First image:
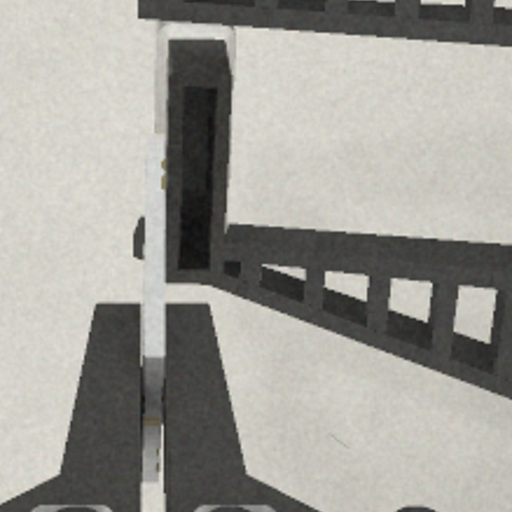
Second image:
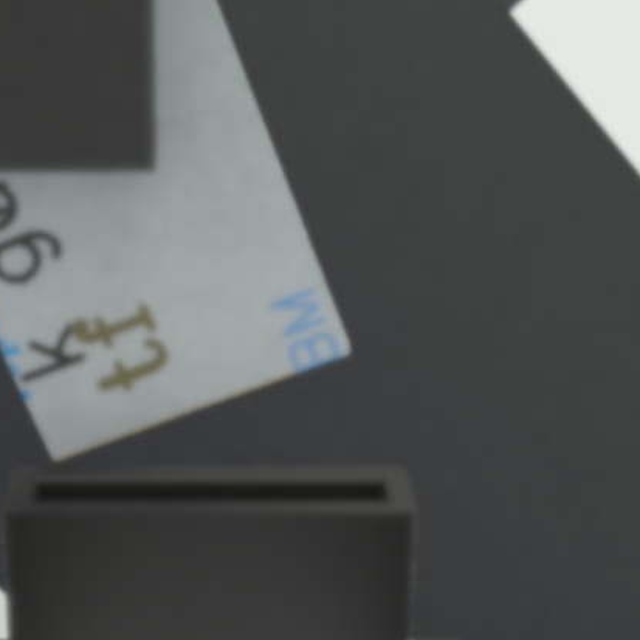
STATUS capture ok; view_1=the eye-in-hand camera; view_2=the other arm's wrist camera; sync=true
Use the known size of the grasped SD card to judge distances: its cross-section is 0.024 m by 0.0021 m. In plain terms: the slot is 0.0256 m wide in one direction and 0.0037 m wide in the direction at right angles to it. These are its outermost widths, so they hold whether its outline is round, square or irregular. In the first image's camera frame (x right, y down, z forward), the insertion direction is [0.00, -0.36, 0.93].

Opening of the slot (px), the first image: (197, 182)
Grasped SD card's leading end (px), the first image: (153, 201)
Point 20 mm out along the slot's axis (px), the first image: (203, 256)
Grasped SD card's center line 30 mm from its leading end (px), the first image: (152, 408)
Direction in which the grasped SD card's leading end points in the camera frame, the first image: [0.01, -0.68, 0.74]
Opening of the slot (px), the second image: (209, 489)
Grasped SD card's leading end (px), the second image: (200, 403)
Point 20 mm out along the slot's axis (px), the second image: (209, 225)
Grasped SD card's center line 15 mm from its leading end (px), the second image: (124, 226)
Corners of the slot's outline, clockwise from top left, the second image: (37, 478), (380, 478), (386, 500), (31, 500)
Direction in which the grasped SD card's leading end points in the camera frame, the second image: [0.37, 0.88, 0.31]
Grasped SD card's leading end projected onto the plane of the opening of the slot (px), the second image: (200, 457)
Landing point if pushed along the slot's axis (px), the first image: (153, 186)

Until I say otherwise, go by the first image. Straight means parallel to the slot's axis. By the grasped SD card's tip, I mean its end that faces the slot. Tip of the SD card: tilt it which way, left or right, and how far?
2° to the left

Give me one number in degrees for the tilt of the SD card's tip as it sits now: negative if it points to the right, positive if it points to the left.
-2°

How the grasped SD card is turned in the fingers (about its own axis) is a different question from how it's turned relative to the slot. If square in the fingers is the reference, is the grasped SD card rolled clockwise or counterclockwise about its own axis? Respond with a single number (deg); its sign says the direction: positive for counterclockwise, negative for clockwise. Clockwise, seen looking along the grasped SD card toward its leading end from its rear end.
-1

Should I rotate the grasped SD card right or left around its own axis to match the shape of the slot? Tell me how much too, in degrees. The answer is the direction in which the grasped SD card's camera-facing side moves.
0 degrees

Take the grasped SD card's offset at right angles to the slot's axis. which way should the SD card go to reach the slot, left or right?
right

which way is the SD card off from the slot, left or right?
left

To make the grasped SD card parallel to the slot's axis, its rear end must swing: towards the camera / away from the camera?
Towards

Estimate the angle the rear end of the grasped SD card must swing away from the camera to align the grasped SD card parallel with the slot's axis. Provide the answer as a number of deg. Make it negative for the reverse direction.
-22

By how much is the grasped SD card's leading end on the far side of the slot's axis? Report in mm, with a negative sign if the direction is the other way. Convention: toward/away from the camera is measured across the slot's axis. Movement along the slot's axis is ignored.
0.2

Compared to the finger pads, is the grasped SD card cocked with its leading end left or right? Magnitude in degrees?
Right, 1 degree

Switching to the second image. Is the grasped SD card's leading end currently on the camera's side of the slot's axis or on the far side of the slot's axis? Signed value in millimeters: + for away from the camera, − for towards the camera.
5.5
